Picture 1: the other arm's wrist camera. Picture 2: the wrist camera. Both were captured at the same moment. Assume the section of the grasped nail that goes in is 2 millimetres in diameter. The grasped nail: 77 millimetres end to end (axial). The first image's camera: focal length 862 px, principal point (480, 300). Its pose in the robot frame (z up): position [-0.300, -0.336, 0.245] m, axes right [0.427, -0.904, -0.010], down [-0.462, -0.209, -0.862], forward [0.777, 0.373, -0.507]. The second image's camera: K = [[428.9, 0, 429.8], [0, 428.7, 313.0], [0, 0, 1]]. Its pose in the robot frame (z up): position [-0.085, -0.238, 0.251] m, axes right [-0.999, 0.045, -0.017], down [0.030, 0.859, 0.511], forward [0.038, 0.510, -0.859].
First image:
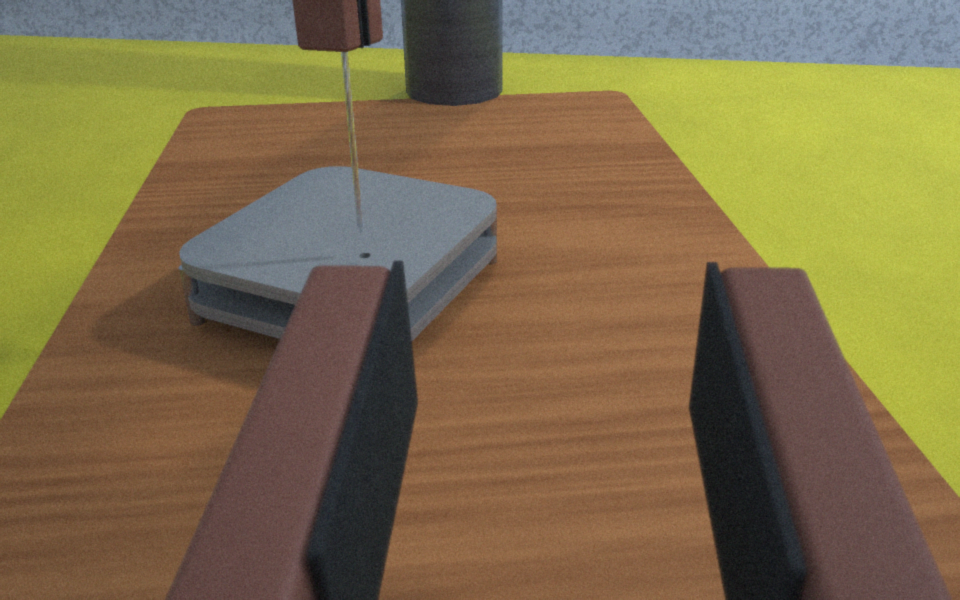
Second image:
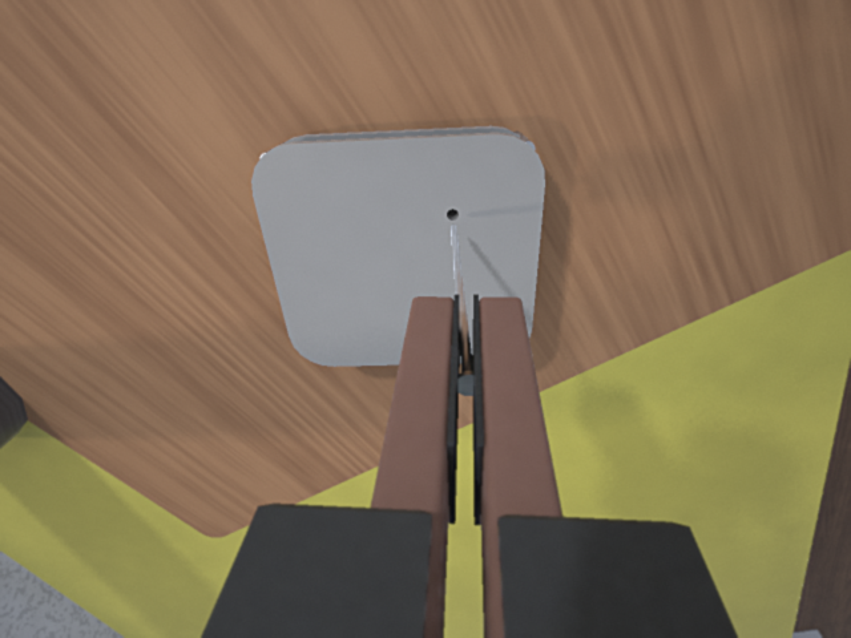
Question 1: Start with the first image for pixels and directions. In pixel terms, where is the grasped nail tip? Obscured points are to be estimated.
(361, 234)

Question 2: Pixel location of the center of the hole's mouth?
(364, 255)

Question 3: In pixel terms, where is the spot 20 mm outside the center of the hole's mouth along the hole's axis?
(359, 199)

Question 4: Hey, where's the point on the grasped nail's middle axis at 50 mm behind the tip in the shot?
(347, 82)

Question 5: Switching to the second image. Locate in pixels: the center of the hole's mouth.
(452, 214)

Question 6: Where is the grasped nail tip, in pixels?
(453, 224)

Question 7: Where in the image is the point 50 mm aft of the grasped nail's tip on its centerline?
(460, 302)

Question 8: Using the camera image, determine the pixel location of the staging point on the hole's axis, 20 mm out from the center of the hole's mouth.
(454, 236)

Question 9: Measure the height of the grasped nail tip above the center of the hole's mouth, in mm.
7.6 mm

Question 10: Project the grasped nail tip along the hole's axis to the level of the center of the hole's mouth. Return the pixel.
(452, 216)

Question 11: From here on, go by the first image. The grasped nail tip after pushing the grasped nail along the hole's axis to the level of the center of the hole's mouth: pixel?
(362, 255)

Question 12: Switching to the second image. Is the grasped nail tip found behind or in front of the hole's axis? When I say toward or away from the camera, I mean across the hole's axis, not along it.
behind

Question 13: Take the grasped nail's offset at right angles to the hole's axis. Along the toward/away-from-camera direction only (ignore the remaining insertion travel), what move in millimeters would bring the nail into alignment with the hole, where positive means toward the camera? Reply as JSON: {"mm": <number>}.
{"mm": 0.7}
